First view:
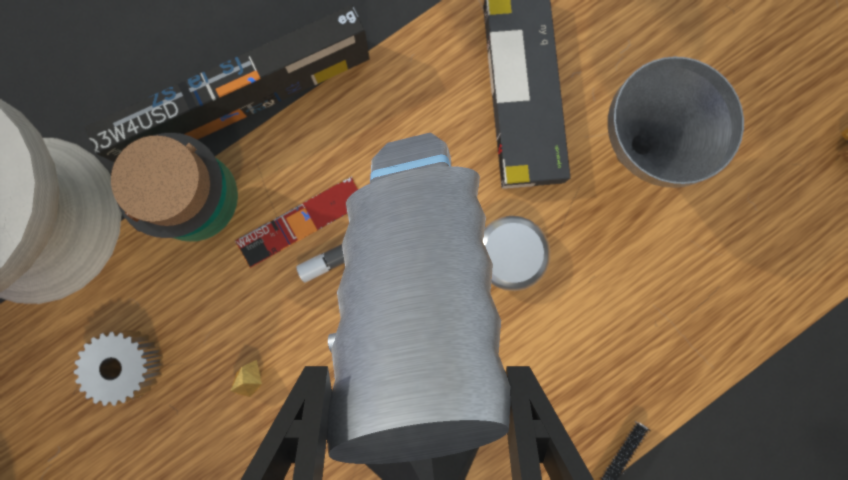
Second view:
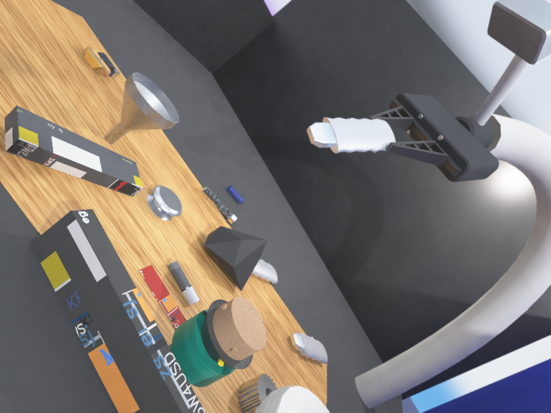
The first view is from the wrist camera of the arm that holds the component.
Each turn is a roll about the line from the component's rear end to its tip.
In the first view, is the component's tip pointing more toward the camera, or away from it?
Away
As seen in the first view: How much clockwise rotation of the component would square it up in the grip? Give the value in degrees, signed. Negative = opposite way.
16
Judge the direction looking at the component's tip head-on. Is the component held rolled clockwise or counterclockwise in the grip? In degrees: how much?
16° clockwise
